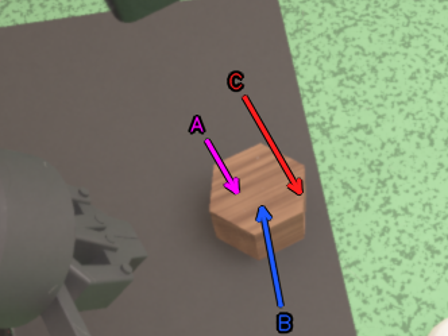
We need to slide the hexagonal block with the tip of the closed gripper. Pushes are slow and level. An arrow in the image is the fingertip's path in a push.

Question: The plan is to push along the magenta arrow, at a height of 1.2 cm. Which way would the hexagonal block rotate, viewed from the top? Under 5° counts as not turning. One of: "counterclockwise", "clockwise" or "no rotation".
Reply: counterclockwise
